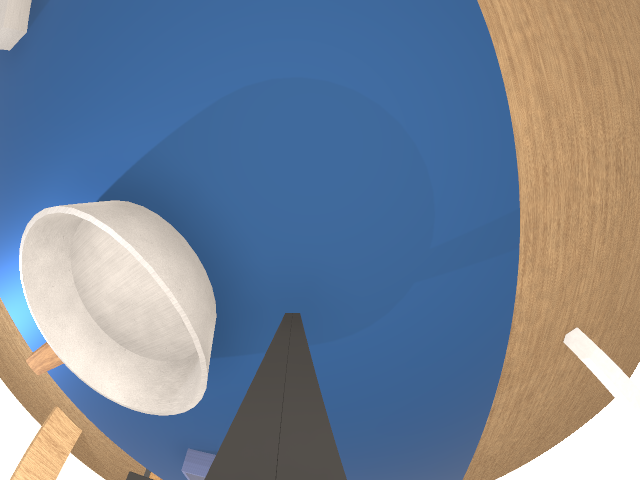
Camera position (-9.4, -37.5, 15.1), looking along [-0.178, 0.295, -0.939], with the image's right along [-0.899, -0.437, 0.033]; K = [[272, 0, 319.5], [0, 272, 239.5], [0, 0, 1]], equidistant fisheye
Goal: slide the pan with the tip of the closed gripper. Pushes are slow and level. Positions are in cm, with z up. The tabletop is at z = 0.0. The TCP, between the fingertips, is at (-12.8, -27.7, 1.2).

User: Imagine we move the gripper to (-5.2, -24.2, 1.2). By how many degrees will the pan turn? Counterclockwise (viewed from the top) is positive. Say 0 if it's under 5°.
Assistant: 0

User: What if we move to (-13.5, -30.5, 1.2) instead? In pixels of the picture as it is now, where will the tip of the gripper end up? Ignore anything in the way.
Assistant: (323, 288)
